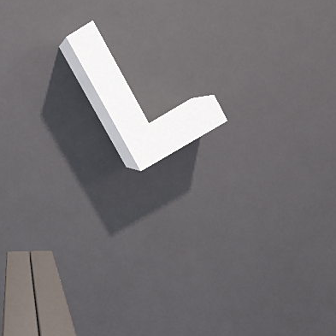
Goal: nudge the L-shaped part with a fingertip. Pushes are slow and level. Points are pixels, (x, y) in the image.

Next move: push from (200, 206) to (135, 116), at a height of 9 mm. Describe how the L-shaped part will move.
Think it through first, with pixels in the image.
In the image, it goes mostly up.
The center of mass is at (132, 107).
The push's line passes through the center of mass.
Pushing up, through the center of mass, slides it with almost no turn.
Answer: It slides along with almost no turn.
